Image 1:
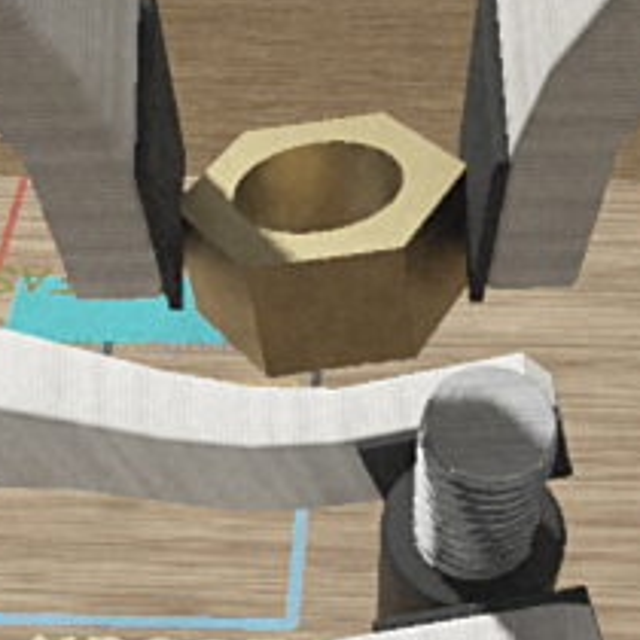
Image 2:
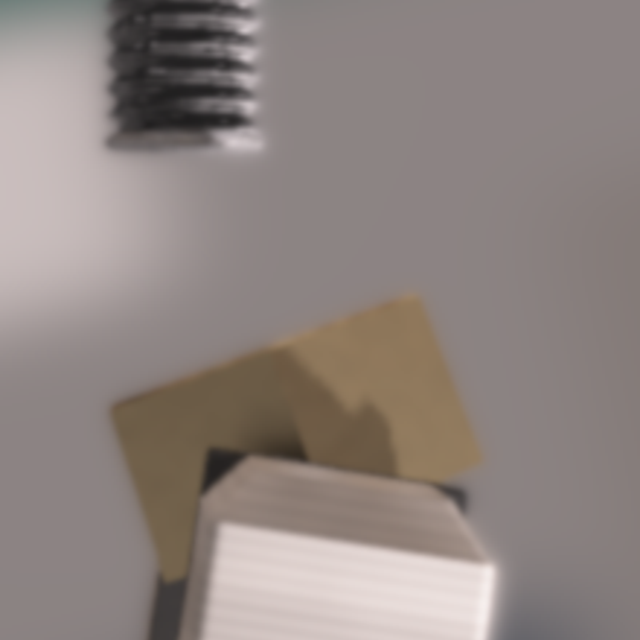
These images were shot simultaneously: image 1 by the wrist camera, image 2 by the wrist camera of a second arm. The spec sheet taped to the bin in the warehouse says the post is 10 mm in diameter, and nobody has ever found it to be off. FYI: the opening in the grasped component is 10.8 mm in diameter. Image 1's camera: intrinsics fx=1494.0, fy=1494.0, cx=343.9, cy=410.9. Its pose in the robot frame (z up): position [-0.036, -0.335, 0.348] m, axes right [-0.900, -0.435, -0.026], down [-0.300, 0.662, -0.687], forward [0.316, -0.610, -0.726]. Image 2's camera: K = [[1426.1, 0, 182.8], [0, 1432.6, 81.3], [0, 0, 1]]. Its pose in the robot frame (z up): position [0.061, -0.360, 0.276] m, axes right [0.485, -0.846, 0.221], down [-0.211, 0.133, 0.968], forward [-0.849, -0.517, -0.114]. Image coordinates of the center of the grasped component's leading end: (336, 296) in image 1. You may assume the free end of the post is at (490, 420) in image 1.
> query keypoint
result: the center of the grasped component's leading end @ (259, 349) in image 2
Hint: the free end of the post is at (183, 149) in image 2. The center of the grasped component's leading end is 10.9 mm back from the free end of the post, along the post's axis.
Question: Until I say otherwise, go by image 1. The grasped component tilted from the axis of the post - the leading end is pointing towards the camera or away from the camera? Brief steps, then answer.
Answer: Leading end at (336, 296)
10 mm back along its center line: (314, 164)
If it were straight, that would be at (334, 200)
The difference has a component of 41.3 px away from the camera
At about 12.95 px/mm, that's 41.3 / 12.95 = 3.2 mm
Its back end leans asin(3.2 / 10) = 19° that way, so its leading end points towards the camera
Answer: towards
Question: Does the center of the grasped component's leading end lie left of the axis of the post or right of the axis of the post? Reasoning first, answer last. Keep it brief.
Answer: Leading end at (336, 296), post at (490, 420)
Gap along the axis ≈ 10.9 mm
Pushed straight on, it lands at (337, 383)
Its miss has a component of 154.7 px left
Scale that way ≈ 14.04 px/mm
Offset = 154.7 / 14.04 = 11.0 mm
Answer: left
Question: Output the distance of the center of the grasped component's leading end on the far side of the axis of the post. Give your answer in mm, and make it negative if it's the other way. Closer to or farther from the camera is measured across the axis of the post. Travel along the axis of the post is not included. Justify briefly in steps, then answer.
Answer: Image 1: leading end at (336, 296), post at (490, 420)
Image 2: leading end at (259, 349), post at (183, 149)
Let g be the gap along the axis, d the offset away from image 1's camera, and s the offset to the right in image 1
s ≈ -11.0 mm
In image 1 it looks 6.5 mm out along the axis: 0.51 g + 0.86 d + 0.09 s = 6.5
In image 2 it looks 10.1 mm out along the axis: 1.0 g + 0.01 d + 0.06 s = 10.1
Solving: g = 10.7 mm, d = 2.3 mm
Answer: 2.3
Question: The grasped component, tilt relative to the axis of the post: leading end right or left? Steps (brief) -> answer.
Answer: Leading end at (336, 296)
10 mm back along its center line: (314, 164)
If it were straight, that would be at (334, 200)
The difference has a component of 24.3 px left
At about 16.47 px/mm, that's 24.3 / 16.47 = 1.5 mm
Its back end leans asin(1.5 / 10) = 9° that way, so its leading end points right
Answer: right
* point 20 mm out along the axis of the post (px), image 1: (516, 250)
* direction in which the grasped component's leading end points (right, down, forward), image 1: [0.13, 0.76, 0.64]
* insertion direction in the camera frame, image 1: [0.01, 0.51, 0.86]
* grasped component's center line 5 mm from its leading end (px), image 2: (294, 445)
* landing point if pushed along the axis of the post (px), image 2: (258, 136)
